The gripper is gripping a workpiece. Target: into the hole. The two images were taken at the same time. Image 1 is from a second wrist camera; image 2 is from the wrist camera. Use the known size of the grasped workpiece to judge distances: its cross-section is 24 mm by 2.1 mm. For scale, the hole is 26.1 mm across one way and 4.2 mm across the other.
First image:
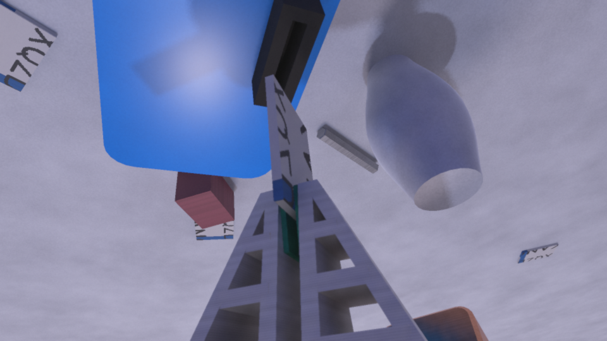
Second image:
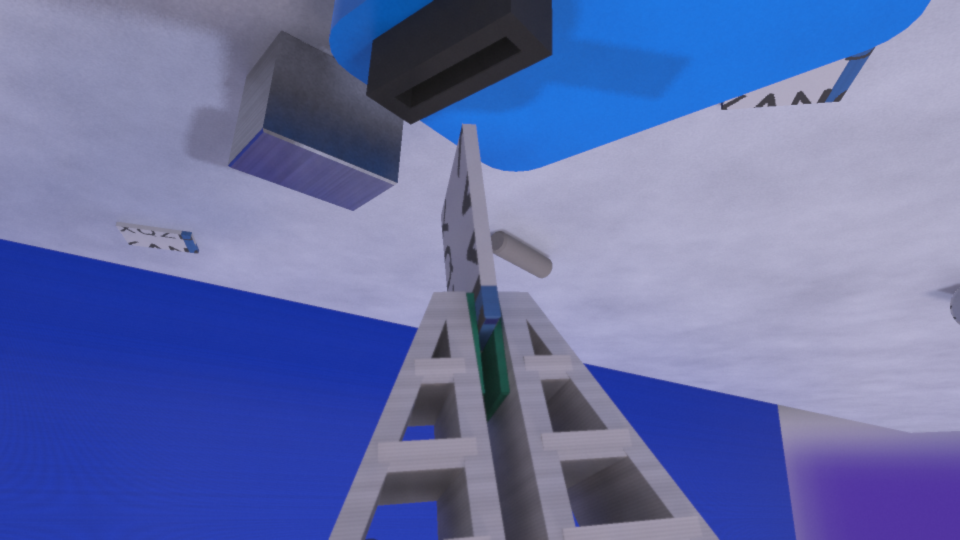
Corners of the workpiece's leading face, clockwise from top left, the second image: x=462, y=122, x=475, y=123, x=451, y=215, x=440, y=215
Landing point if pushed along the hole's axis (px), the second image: x=461, y=80
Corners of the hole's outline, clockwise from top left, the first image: x=292, y=20, x=307, y=24, x=280, y=100, x=267, y=97
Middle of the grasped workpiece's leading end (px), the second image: x=456, y=174
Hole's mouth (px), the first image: x=286, y=63
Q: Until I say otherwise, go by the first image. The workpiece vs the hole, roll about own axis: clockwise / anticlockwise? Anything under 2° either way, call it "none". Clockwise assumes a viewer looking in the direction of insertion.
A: Anticlockwise
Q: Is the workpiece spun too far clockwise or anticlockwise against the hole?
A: anticlockwise
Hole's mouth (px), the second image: x=453, y=76
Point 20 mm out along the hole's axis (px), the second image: x=447, y=176
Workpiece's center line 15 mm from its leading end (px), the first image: x=292, y=154
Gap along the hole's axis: 19 mm
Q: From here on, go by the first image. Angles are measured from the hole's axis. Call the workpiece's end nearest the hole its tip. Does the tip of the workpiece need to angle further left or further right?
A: Further left
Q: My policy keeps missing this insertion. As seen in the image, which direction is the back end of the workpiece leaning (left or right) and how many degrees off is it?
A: Left, 3.4 degrees
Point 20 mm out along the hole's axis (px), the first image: x=294, y=107
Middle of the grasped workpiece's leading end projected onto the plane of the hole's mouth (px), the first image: x=280, y=63
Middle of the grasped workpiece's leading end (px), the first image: x=287, y=105
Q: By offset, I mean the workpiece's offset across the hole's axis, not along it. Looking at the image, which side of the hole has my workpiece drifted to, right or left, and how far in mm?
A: Left, 2 mm
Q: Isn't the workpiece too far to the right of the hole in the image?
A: No
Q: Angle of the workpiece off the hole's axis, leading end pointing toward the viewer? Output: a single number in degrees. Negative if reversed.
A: 11.1
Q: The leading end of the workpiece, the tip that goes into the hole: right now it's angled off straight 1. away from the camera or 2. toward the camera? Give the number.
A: 2
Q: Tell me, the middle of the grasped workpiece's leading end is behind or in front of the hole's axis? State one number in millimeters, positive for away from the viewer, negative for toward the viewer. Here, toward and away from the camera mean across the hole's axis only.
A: 0
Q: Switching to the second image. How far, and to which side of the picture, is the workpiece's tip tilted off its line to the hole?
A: 7.1° to the left
